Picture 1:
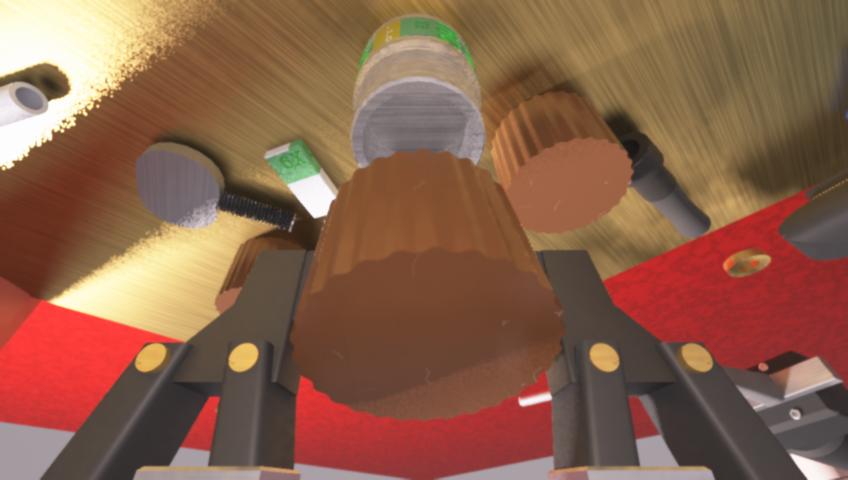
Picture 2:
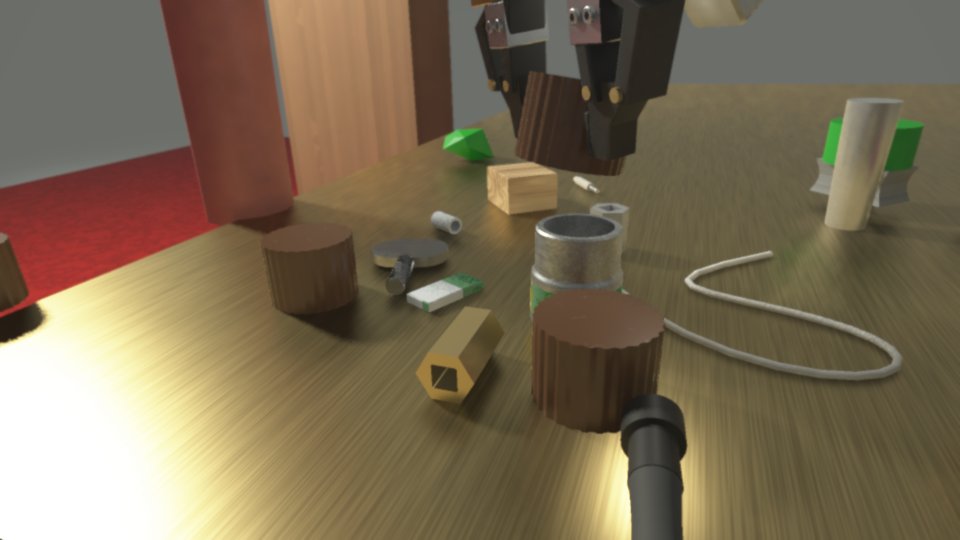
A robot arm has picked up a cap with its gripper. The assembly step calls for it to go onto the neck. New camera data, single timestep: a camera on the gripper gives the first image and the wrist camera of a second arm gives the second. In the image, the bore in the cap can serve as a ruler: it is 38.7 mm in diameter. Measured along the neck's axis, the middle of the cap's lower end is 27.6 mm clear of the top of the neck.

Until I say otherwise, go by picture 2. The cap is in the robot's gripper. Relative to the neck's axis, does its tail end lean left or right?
Right
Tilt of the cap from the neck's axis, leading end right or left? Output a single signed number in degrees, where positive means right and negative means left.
-10.0
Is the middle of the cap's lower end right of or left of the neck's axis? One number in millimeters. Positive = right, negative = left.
-5.6
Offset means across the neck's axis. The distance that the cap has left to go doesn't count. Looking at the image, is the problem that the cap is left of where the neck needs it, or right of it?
It's left of it.
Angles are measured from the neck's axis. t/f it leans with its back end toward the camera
false
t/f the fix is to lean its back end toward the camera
true
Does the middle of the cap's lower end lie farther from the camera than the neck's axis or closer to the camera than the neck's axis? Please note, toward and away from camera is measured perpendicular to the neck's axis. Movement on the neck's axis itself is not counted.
Closer
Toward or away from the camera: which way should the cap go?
Away from the camera
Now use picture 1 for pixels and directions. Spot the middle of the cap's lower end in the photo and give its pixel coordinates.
x=420, y=237
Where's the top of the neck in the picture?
x=418, y=146
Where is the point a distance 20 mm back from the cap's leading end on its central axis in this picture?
x=425, y=299
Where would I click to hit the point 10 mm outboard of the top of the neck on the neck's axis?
x=418, y=168
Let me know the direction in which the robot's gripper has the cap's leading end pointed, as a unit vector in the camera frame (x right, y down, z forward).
[-0.05, -0.60, 0.80]
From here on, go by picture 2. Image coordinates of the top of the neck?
x=578, y=225
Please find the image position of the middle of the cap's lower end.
x=567, y=163
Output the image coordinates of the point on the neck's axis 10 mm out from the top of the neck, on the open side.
x=579, y=202
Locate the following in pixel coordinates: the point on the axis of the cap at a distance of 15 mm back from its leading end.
x=575, y=125
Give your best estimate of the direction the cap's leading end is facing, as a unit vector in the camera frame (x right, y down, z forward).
[-0.16, 0.93, 0.34]
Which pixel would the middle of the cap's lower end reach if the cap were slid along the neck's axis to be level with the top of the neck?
x=565, y=228
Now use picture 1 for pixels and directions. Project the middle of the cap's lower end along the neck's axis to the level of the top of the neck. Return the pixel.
x=419, y=167
